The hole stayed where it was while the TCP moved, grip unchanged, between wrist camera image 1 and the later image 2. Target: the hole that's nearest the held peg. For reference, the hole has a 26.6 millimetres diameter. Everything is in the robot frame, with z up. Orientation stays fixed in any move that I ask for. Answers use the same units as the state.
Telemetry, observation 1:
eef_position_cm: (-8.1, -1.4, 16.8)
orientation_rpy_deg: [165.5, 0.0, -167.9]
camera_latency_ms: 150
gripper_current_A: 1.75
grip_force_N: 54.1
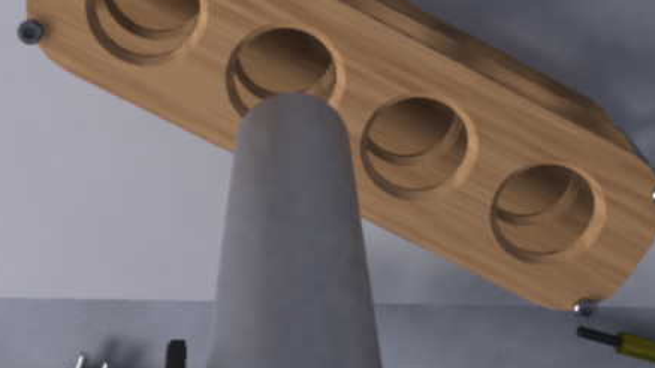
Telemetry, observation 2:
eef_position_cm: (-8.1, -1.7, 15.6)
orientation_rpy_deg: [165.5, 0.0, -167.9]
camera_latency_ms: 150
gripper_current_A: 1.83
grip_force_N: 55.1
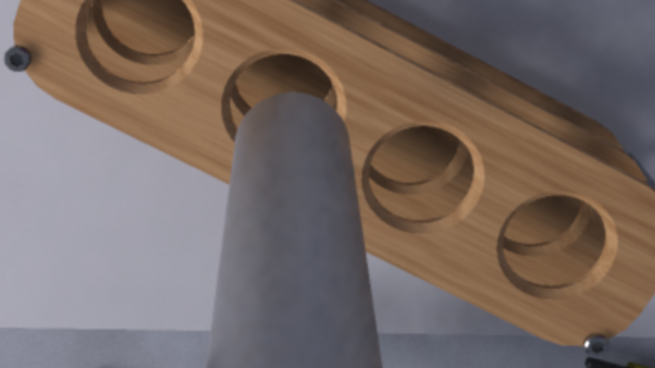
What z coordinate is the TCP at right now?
15.6
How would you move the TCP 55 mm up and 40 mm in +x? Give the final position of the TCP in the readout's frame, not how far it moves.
(-4.1, -1.7, 21.1)
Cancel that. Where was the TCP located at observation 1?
(-8.1, -1.4, 16.8)
